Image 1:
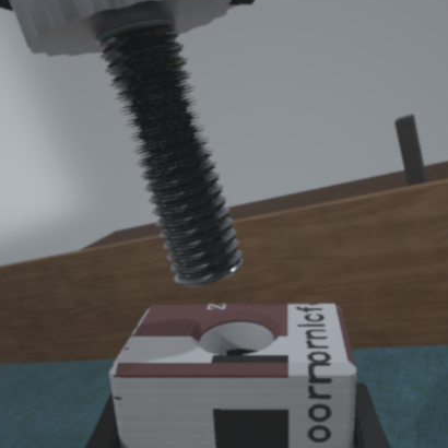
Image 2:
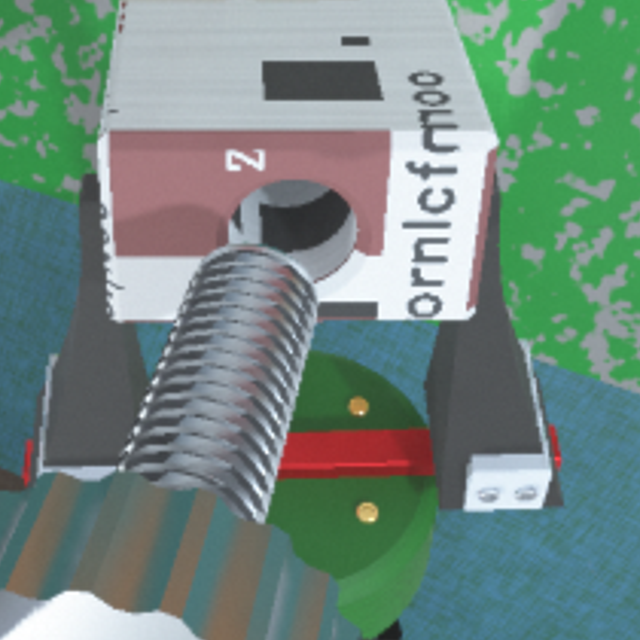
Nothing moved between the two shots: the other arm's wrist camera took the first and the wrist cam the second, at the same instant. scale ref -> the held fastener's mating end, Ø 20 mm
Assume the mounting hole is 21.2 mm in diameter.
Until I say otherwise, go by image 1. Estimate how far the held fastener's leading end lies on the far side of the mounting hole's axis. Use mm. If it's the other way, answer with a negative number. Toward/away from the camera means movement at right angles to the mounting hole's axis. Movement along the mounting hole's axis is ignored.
3

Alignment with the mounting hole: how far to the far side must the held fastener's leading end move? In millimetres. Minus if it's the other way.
-3

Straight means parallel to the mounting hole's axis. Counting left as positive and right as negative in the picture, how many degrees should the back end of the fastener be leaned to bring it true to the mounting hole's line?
-12°

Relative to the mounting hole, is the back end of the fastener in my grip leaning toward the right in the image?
No

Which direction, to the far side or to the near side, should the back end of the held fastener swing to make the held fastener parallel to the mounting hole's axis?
Near side

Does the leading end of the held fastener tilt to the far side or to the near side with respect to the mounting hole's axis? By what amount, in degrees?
Near side, 2°
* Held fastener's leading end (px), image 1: [210, 271]
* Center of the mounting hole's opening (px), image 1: [236, 331]
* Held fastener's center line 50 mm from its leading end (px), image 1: [153, 85]
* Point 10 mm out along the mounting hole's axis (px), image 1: [234, 298]
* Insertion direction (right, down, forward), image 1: [0.02, 0.95, 0.32]
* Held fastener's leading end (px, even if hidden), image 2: [255, 294]
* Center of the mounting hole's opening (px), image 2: [293, 241]
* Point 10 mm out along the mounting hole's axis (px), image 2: [296, 277]
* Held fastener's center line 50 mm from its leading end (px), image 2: [174, 543]
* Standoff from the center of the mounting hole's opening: 17 mm
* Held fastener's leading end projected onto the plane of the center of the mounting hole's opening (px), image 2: [252, 230]
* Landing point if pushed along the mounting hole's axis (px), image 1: [214, 327]
